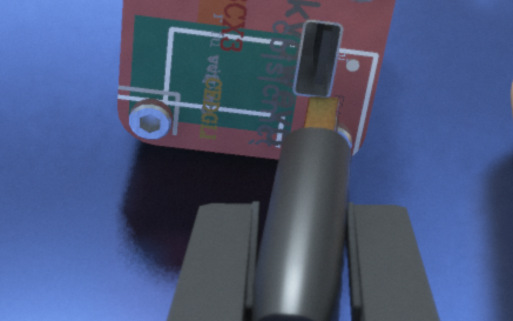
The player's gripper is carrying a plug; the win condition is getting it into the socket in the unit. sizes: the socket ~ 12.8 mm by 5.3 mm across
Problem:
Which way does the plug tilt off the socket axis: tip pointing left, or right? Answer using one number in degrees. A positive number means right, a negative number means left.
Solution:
6

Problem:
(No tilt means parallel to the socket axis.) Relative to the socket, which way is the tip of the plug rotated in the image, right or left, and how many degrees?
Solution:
Right, 6 degrees

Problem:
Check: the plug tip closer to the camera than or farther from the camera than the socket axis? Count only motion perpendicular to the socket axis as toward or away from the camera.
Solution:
Farther

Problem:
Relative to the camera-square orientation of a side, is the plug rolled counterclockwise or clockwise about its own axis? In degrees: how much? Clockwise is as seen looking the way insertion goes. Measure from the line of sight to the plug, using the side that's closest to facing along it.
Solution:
Counterclockwise, 6 degrees

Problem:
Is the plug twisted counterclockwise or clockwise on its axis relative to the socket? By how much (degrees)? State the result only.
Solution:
Counterclockwise, 8 degrees

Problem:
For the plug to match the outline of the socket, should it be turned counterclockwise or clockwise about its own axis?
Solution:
Clockwise

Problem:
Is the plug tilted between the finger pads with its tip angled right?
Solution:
Yes
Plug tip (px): (323, 130)
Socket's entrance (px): (317, 59)
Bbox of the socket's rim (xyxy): [294, 21, 341, 96]
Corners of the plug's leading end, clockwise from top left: (308, 95), (339, 97), (337, 163), (307, 161)
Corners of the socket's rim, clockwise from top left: (306, 21), (341, 25), (327, 96), (294, 92)
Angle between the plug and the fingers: 6 degrees
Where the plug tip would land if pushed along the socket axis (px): (322, 101)
